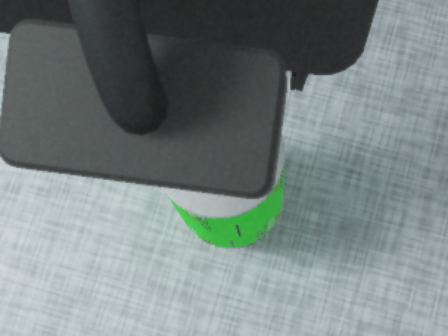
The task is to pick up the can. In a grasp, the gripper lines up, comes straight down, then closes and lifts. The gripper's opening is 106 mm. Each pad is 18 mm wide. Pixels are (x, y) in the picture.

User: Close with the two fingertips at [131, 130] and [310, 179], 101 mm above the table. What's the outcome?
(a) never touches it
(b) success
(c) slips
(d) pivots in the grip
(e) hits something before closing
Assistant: b
